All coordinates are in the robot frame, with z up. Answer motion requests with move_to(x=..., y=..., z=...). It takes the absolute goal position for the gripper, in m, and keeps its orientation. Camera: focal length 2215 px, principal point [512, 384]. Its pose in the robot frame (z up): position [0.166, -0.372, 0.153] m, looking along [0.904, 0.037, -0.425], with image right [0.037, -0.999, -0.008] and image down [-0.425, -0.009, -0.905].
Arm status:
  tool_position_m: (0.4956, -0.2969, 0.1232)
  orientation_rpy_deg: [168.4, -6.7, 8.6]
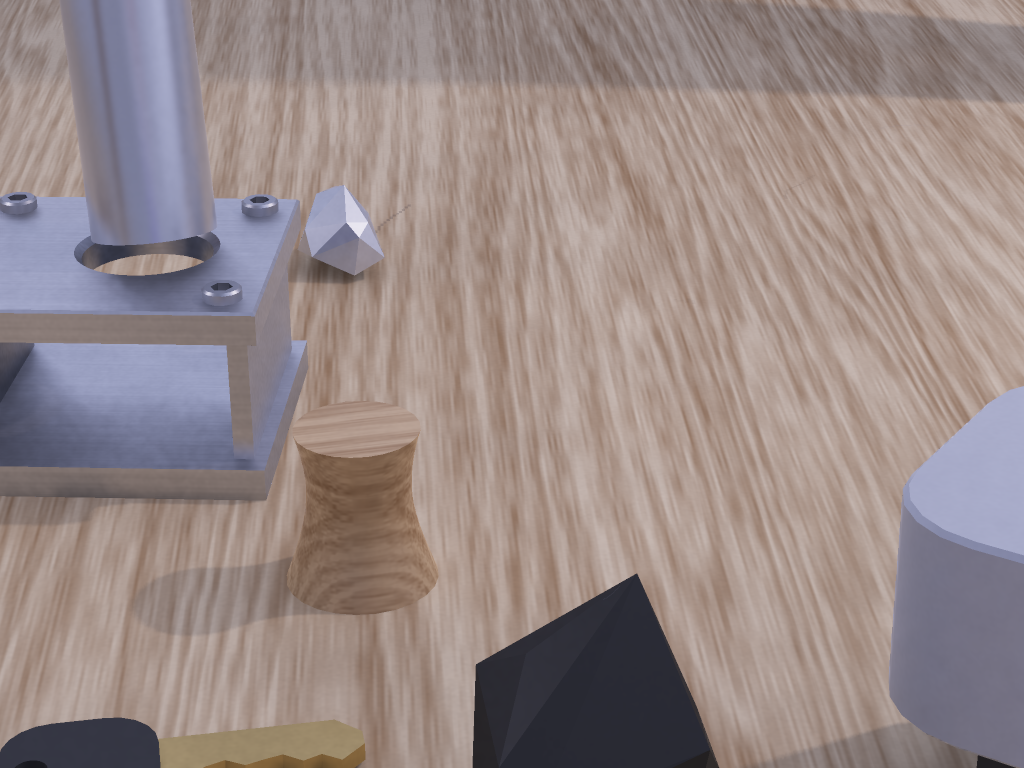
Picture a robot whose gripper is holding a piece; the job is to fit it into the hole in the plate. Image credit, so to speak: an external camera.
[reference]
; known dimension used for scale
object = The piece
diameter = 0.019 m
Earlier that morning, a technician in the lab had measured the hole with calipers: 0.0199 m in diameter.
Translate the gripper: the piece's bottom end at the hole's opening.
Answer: move_to(x=0.4946, y=-0.2958, z=0.1211)
